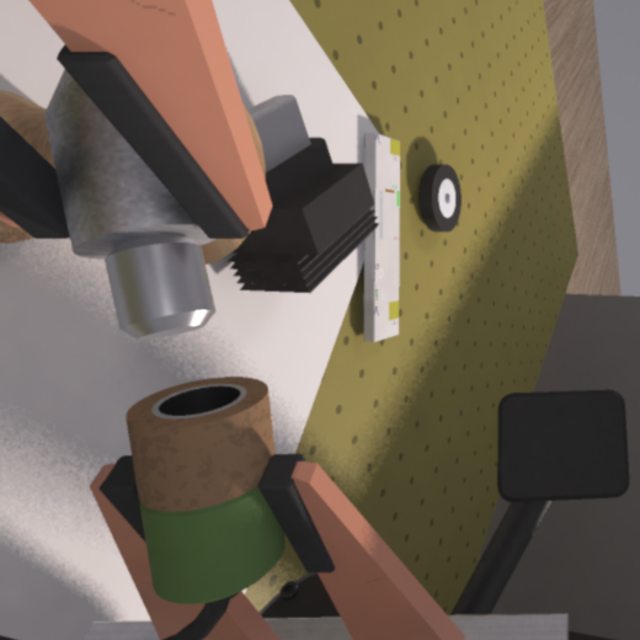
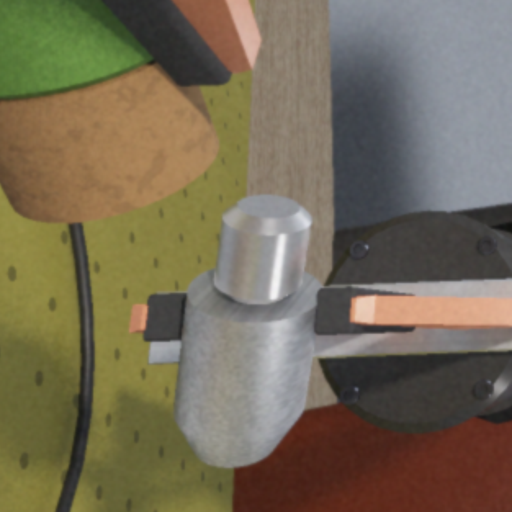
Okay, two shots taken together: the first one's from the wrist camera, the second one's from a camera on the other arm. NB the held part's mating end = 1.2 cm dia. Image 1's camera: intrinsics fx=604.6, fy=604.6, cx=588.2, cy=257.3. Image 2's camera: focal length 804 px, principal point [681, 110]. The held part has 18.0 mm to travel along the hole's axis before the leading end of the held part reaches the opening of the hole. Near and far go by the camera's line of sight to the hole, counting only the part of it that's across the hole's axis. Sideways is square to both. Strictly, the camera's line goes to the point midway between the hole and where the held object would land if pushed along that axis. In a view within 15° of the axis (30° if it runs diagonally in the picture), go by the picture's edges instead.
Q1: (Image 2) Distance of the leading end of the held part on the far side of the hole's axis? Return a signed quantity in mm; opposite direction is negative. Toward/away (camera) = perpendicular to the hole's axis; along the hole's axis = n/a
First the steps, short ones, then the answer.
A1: Image 2: tip at [269, 206], hole at [119, 167]
Image 1: tip at [172, 332], hole at [200, 400]
Let g be the gap along the axis, d the offset away from image 2's camera, and s the offset to the right in image 2
s ≈ 14.4 mm
In image 2 it looks 12.3 mm out along the axis: 0.89 g - 0.46 d + 0.03 s = 12.3
In image 1 it looks -2.4 mm across the axis (right is positive): -0.92 d + 0.4 s = -2.4
Solving: g = 17.9 mm, d = 8.9 mm
So: 8.9
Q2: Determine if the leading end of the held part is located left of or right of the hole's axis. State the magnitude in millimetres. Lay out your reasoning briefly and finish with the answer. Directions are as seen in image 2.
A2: Tip at [269, 206], hole at [119, 167]
Gap along the axis ≈ 18.0 mm
Pushed straight in, it lands at [234, 101]
Its miss has a component of 130.6 px right
Scale that way ≈ 9.05 px/mm
Offset = 130.6 / 9.05 = 14.4 mm
So: right, 14.4 mm
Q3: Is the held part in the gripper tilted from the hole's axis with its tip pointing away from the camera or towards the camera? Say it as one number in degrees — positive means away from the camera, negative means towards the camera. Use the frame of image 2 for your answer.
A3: 5
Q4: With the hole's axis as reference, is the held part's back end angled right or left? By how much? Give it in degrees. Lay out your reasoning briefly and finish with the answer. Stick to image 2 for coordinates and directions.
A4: Tip at [269, 206]
30 mm back along its center line: [244, 381]
If it were straight, that would be at [317, 349]
The difference has a component of 79.6 px left
At about 7.12 px/mm, that's 79.6 / 7.12 = 11.2 mm
Its back end leans asin(11.2 / 30) = 22° that way, so its tip points right
So: left, 22 degrees
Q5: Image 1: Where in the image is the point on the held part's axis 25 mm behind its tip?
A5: [136, 173]
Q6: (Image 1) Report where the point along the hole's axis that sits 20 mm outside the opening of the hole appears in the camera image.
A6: [186, 292]
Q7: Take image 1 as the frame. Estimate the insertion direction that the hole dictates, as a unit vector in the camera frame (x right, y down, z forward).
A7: [-0.01, 0.98, 0.20]
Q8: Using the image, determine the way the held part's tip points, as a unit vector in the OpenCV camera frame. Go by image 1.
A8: [0.27, 0.96, -0.07]
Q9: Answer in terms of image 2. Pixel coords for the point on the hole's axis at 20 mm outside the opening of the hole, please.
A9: [174, 290]
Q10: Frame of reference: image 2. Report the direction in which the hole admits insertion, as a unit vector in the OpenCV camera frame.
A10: [-0.01, -0.86, -0.51]
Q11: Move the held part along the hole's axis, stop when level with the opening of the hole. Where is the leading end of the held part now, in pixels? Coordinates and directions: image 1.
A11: [187, 443]
